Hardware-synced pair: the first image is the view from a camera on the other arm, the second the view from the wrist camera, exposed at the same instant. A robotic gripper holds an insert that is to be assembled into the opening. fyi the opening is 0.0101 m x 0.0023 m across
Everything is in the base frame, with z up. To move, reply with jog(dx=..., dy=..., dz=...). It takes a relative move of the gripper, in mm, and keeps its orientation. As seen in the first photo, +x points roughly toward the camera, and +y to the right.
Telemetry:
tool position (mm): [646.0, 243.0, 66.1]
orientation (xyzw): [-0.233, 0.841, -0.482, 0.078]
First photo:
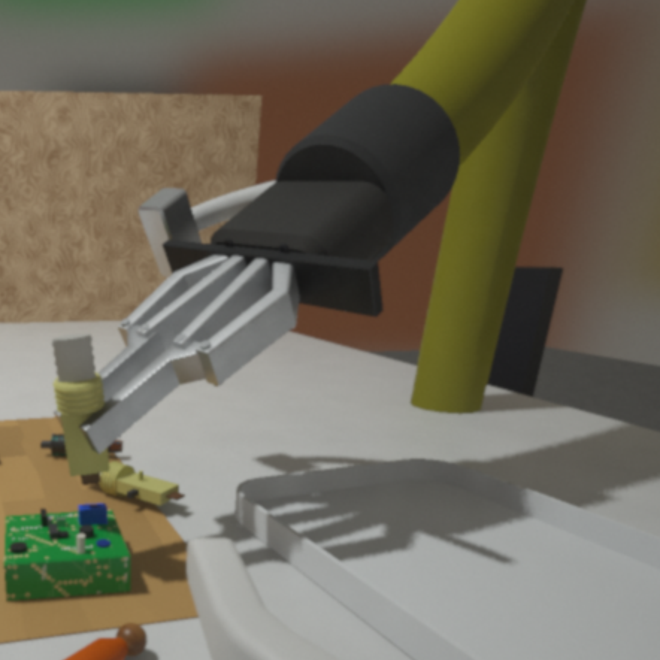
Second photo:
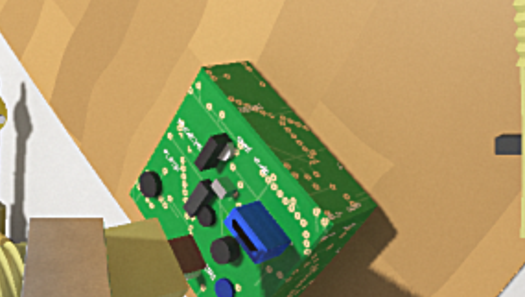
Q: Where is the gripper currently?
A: [646.0, 243.0, 66.1]
